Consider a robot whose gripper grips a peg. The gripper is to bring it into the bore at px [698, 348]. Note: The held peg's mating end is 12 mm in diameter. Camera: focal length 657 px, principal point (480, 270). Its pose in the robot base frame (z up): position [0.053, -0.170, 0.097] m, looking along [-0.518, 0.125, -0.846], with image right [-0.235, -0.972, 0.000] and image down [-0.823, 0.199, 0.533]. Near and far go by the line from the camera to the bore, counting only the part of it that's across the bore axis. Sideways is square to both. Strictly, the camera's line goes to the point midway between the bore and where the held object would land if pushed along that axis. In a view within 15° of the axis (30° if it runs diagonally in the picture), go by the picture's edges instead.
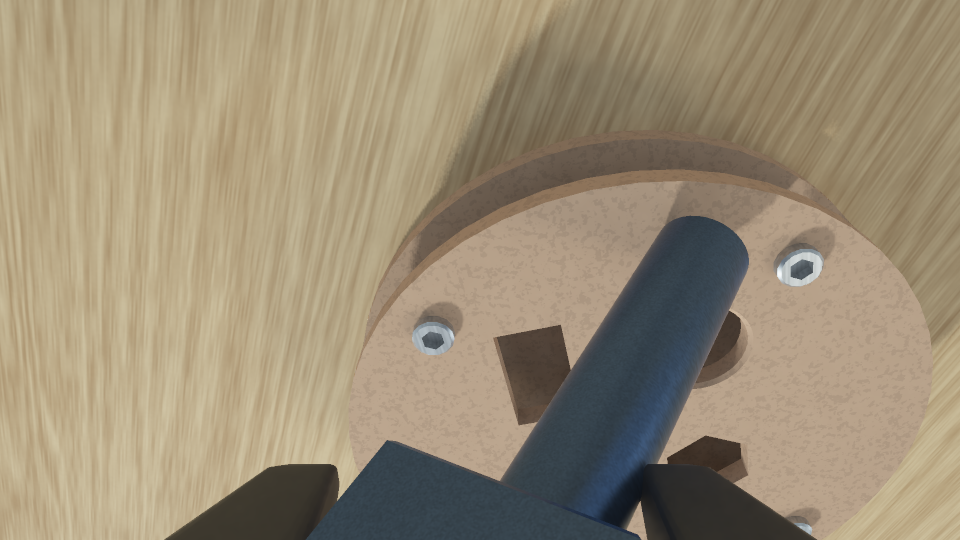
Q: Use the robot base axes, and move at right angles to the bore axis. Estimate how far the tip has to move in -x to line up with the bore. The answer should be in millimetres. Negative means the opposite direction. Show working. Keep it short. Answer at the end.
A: Move right ≈ -5.9 mm, along [0.28, -0.96, 0.00]
Move away from the camera ≈ 18.8 mm, along [-0.96, -0.28, 0.00]
x: -5.9 × 0.28 + 18.8 × -0.96 = -19.7 mm
So: 19.7
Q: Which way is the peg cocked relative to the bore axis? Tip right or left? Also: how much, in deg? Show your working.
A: Tip at (701, 254)
30 mm back along its center line: (607, 424)
If it were straight, that would be at (794, 422)
The difference has a component of 171.4 px left
At about 10.53 px/mm, that's 171.4 / 10.53 = 16.3 mm
Its back end leans asin(16.3 / 30) = 33° that way, so its tip points right
So: 33° right
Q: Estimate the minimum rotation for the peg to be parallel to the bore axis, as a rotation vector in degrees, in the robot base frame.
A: [34, 3, 0]
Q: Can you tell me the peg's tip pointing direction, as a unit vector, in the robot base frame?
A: [0.05, -0.55, -0.83]
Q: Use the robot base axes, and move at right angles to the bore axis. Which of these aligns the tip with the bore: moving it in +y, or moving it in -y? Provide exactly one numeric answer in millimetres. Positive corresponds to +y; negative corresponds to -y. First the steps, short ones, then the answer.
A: Move right ≈ -5.9 mm, along [0.28, -0.96, 0.00]
Move away from the camera ≈ 18.8 mm, along [-0.96, -0.28, 0.00]
y: -5.9 × -0.96 + 18.8 × -0.28 = 0.4 mm
So: 0.4
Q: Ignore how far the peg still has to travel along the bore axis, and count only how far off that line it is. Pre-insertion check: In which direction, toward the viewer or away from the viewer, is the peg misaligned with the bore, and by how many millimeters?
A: Toward the viewer, 18.8 mm
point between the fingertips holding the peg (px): (488, 476)
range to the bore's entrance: 10.5 cm
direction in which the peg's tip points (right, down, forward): [0.53, -0.59, 0.61]
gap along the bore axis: 4.4 mm
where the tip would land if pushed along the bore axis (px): (691, 237)
